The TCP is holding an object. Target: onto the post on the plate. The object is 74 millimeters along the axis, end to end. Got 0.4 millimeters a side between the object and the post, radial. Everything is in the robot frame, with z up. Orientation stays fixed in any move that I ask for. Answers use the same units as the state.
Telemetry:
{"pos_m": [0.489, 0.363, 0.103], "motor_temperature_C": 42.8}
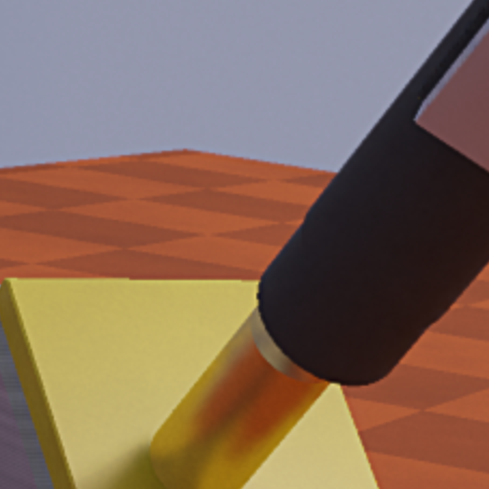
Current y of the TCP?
0.363 m
